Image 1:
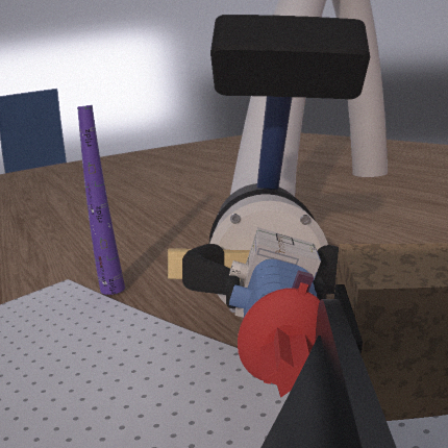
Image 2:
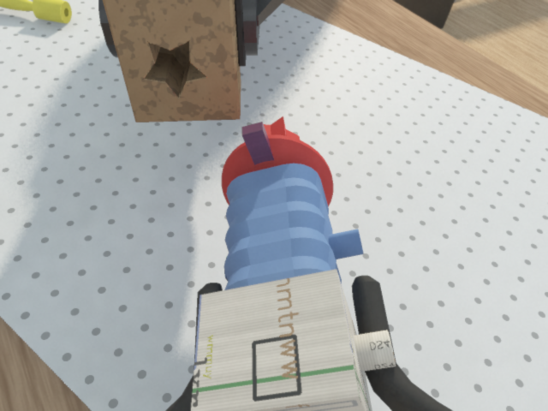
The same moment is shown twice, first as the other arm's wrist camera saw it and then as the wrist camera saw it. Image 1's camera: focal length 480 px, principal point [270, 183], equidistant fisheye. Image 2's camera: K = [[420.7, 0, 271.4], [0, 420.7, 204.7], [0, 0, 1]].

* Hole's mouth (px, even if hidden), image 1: [393, 313]
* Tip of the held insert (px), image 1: [288, 378]
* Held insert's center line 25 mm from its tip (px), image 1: [283, 334]
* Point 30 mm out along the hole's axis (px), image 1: [368, 264]
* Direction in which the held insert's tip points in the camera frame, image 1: [0.04, 0.21, -0.98]
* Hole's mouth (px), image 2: [173, 68]
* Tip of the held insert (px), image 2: [274, 134]
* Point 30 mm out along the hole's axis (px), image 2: [155, 133]
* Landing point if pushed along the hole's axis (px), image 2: [274, 133]
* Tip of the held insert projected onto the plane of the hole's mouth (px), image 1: [289, 379]
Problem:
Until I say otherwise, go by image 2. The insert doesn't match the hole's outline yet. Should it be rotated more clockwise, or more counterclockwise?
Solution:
It should be rotated more clockwise.
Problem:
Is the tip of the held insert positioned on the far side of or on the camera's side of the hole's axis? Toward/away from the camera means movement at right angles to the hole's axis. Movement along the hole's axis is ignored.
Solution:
Far side
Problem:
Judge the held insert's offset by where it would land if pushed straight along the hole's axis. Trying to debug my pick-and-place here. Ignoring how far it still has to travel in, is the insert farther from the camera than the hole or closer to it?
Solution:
Farther
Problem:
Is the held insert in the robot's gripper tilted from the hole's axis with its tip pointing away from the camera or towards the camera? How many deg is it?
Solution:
3.9 deg towards
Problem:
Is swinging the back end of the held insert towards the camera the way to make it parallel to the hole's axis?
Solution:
Yes
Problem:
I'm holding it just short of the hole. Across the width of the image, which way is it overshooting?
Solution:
To the right.
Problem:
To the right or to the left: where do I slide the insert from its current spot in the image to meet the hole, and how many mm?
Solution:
To the left, 29.3 mm
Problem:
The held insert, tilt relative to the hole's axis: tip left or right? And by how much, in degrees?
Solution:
0.6 deg left
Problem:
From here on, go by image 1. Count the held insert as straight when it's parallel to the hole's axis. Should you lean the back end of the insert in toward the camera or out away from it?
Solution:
toward
